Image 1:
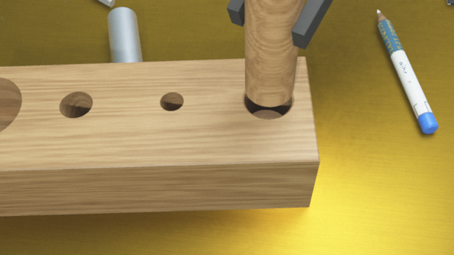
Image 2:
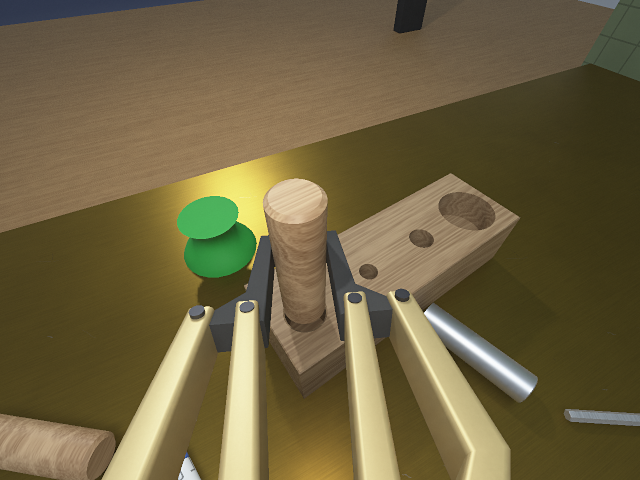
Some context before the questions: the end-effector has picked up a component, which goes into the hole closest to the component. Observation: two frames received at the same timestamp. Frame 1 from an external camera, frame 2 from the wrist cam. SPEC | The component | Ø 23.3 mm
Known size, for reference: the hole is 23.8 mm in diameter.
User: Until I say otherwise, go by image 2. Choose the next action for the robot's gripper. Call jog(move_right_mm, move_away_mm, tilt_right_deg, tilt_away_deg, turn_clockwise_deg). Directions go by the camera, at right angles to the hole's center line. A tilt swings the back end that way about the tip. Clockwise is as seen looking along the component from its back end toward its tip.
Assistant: jog(0.1, 0.1, 0, 1, 0)
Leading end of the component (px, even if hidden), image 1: (269, 90)
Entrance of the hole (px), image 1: (268, 98)
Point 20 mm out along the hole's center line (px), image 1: (269, 71)
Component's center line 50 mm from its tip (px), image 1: (273, 11)
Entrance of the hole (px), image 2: (305, 311)
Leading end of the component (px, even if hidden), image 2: (304, 305)
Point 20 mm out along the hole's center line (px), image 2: (303, 293)
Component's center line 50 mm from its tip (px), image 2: (299, 251)
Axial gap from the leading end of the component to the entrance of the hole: 0.0065 m
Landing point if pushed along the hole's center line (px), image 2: (305, 311)
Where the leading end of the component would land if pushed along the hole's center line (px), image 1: (268, 98)
